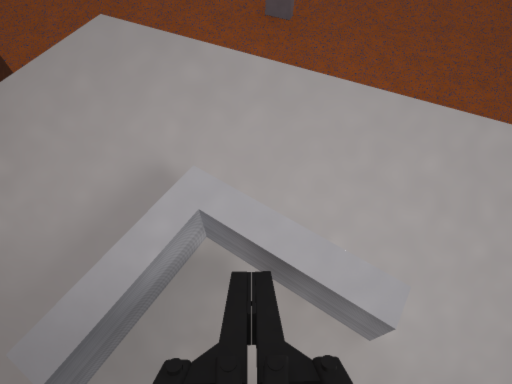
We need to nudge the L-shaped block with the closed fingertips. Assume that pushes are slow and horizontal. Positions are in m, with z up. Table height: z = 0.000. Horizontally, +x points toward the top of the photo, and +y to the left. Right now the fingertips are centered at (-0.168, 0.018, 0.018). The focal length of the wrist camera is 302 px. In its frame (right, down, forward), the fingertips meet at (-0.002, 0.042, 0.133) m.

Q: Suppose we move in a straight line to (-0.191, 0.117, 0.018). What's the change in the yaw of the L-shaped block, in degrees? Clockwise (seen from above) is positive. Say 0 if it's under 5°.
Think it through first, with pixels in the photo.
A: The push goes from (251, 286) to (1, 343).
In the photo, it goes mostly left.
The center of mass is at (215, 262).
The push's line passes below the center of mass.
Pushing left, below the center of mass, turns it clockwise.
Answer: 19
